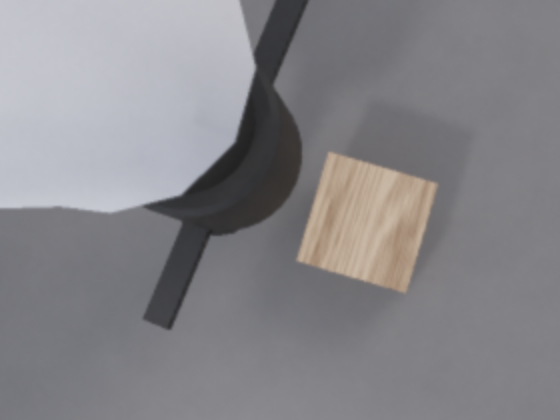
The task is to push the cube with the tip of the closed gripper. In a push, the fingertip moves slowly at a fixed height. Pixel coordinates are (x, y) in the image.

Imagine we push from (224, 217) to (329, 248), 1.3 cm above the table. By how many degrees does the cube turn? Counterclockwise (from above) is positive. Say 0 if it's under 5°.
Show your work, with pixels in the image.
In the image, it goes mostly right.
The center of mass is at (369, 226).
The push's line passes below the center of mass.
Pushing right, below the center of mass, turns it counterclockwise.
Answer: 7
